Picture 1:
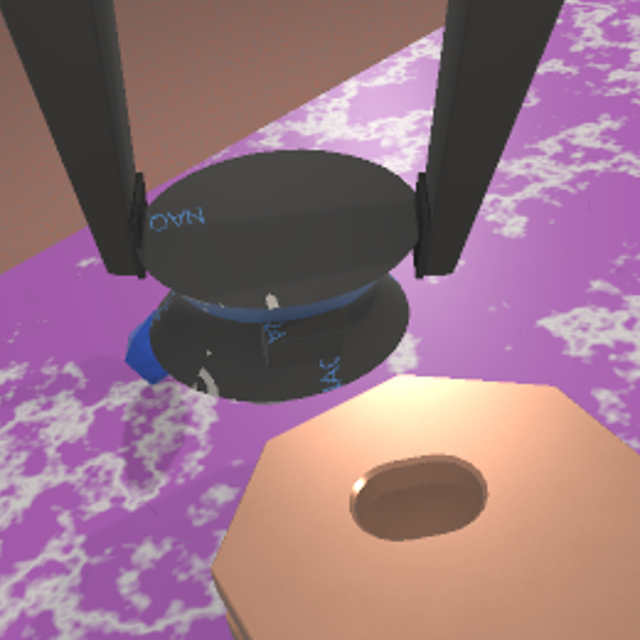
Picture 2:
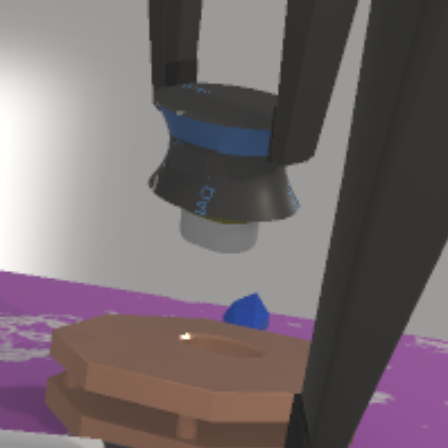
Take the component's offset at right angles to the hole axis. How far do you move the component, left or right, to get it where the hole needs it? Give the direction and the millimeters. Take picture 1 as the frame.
21.5 mm right
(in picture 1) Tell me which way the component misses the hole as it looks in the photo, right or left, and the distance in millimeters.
Left, 21.5 millimeters
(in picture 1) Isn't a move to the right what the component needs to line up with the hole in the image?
Yes
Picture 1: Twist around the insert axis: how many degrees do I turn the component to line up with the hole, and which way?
8°, clockwise
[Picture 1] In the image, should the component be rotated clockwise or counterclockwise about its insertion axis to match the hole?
clockwise
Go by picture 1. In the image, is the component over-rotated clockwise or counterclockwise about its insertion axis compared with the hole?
counterclockwise
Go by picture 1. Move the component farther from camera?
No
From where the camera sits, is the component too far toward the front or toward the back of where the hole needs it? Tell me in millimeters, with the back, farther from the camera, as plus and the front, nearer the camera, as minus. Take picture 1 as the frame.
+15.2 mm
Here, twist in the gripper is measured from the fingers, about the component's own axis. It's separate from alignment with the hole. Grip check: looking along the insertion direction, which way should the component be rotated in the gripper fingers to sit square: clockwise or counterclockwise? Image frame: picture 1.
Clockwise
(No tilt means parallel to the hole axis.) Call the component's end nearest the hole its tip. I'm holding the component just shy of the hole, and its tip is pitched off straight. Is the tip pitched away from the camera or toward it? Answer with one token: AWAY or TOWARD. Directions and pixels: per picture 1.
AWAY
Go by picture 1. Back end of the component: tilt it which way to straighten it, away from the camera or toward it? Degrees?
Away from the camera, 15°
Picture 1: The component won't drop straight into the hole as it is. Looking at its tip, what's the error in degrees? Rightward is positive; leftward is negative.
-9°
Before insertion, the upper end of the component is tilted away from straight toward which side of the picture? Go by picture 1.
Right
